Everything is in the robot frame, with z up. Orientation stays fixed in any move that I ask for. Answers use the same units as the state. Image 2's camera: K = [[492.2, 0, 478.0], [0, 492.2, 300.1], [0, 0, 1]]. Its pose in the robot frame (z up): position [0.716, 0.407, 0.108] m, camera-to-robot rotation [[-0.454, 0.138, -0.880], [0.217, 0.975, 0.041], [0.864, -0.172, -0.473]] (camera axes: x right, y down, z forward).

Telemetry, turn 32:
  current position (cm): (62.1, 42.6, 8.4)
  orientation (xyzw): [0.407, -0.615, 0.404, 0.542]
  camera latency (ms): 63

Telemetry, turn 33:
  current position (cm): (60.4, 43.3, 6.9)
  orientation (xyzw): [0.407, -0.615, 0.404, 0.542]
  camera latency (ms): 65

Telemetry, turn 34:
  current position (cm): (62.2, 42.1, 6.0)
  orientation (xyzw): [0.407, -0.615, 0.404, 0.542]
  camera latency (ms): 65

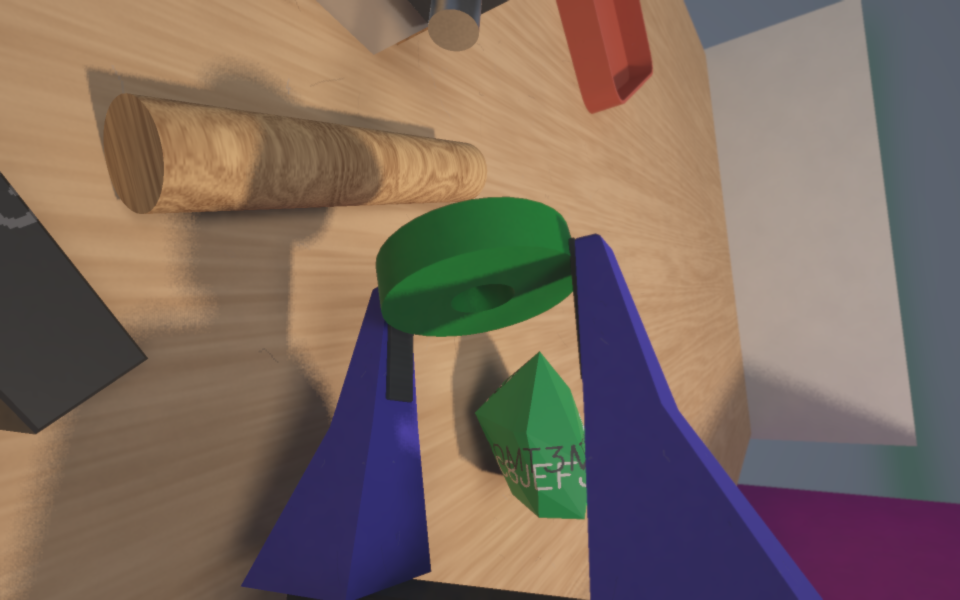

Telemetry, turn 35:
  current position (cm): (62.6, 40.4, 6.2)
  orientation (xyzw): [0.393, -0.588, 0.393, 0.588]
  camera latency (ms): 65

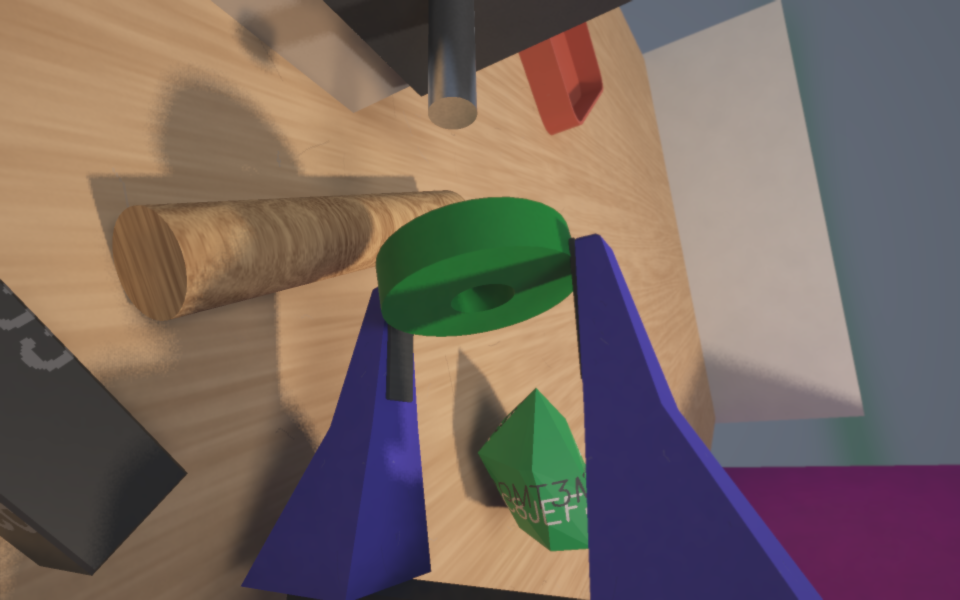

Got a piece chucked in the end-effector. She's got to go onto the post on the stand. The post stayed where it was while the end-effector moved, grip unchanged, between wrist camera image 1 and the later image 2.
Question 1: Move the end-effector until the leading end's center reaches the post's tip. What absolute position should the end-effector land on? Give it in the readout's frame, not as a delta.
(61.5, 37.1, 5.9)
